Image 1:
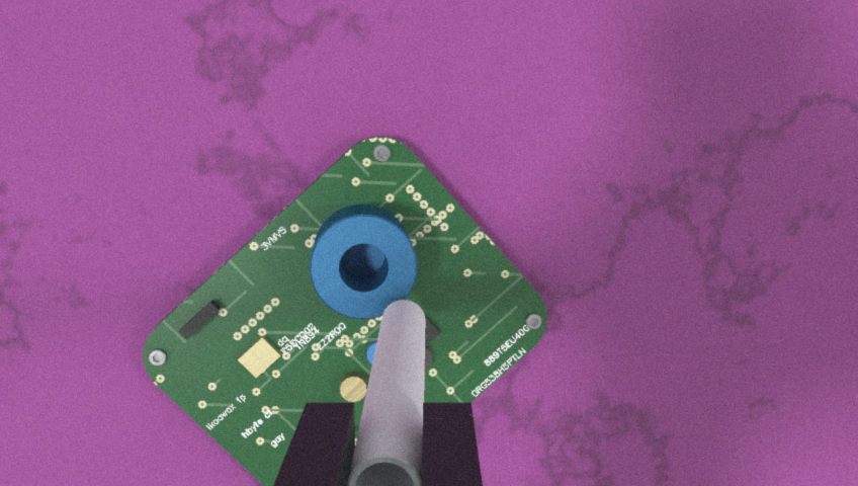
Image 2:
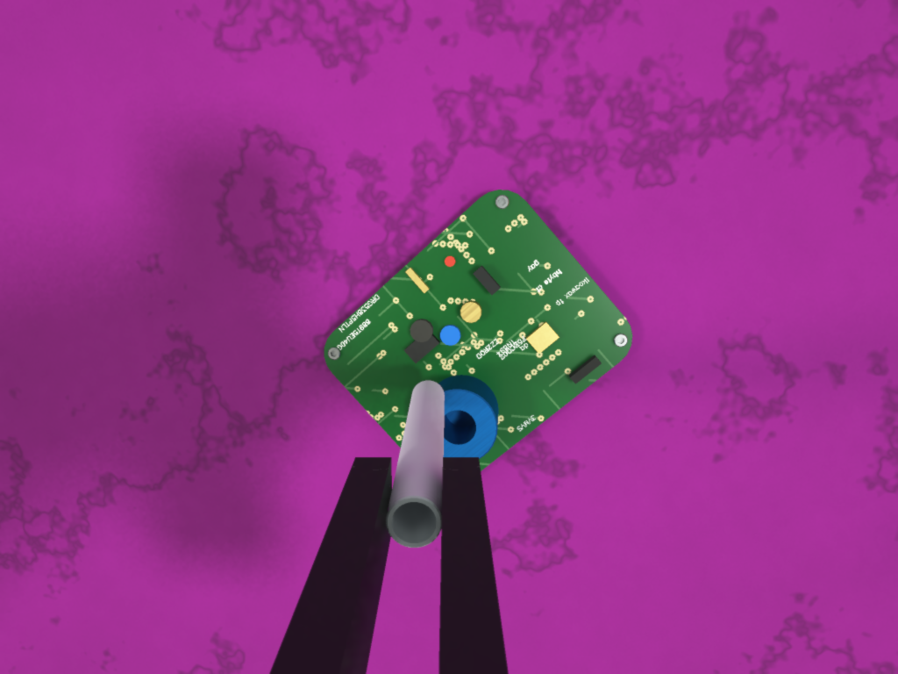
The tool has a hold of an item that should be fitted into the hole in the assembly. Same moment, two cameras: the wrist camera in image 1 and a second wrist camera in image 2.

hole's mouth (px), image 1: (363, 267)
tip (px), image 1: (403, 320)
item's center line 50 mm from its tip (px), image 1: (393, 414)
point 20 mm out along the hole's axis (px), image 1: (365, 290)
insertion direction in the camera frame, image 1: [-0.10, -0.18, 0.98]
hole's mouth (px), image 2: (458, 427)
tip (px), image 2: (428, 396)
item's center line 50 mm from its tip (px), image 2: (420, 466)
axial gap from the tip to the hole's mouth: 5 mm
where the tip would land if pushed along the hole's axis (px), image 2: (430, 391)
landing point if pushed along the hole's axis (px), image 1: (402, 314)
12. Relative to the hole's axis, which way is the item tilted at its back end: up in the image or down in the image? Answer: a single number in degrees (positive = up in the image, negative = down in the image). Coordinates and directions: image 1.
0
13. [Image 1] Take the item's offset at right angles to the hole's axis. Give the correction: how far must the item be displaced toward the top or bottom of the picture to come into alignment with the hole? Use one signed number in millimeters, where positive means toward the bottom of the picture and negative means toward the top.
-11 mm
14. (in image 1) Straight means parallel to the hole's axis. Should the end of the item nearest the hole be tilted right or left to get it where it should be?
left
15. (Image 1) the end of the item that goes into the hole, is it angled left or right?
right
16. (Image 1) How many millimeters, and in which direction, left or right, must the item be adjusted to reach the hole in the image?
8 mm, left
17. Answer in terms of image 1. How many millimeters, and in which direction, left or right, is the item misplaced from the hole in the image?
8 mm, right
